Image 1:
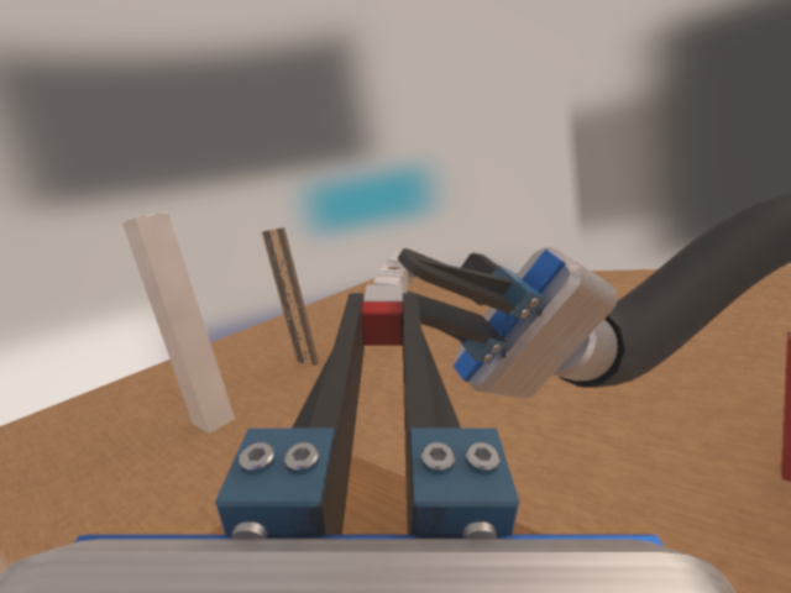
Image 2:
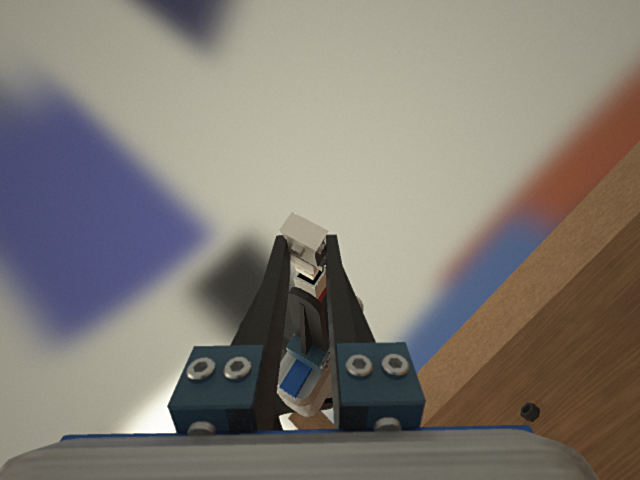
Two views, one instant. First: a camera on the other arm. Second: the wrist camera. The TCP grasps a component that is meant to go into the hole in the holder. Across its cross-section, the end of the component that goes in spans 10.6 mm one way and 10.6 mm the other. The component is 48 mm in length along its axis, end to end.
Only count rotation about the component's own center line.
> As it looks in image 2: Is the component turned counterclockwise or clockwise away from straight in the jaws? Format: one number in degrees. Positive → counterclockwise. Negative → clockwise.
-31
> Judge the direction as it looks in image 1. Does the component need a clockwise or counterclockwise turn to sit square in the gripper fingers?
clockwise
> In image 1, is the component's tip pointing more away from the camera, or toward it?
toward
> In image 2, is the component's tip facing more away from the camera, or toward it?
away
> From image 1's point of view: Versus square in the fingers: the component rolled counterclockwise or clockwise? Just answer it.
counterclockwise
